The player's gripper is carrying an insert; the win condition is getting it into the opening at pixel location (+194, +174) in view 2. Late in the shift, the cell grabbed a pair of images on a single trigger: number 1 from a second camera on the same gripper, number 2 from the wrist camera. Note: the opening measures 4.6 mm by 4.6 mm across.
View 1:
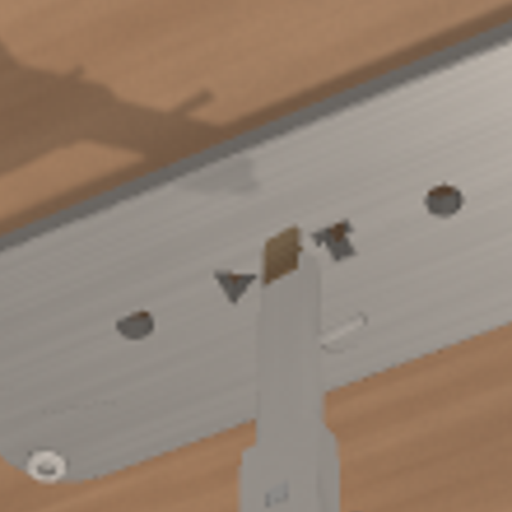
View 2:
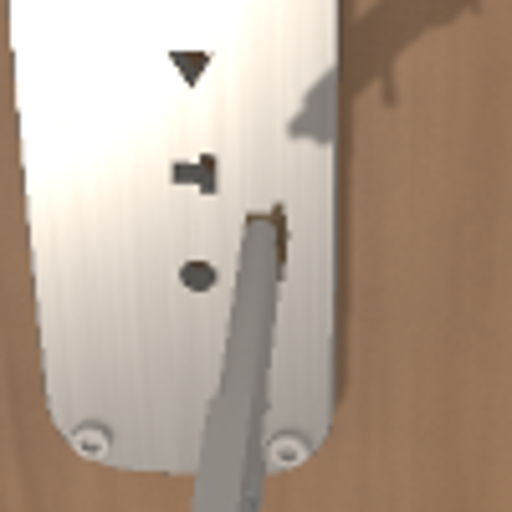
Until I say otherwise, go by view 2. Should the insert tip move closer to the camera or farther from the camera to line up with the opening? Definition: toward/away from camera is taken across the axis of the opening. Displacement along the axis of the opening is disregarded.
farther
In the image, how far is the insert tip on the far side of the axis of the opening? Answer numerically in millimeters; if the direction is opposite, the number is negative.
-3.4
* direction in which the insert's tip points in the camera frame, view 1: [0.01, -0.56, 0.83]
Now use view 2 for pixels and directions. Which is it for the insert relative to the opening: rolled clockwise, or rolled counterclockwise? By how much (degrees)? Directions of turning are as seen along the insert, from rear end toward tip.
Can't tell exactly from this view: probably between 2° counterclockwise and 35° counterclockwise. I'd look again from closer, or from another side.
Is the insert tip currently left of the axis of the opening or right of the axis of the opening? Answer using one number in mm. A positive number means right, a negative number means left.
8.4
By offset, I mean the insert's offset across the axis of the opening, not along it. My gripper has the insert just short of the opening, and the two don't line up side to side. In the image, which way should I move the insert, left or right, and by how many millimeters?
Left, 8.4 mm
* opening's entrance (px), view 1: [337, 243]
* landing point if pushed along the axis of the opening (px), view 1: [290, 190]
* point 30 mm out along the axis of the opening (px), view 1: [343, 399]
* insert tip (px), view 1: [290, 245]
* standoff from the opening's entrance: 11.9 mm
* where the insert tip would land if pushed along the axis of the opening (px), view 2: [274, 162]
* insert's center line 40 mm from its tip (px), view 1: [289, 483]
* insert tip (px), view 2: [266, 219]
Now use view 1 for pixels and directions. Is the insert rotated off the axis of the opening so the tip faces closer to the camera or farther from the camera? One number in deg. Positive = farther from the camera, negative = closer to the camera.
0
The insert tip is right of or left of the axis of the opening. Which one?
left
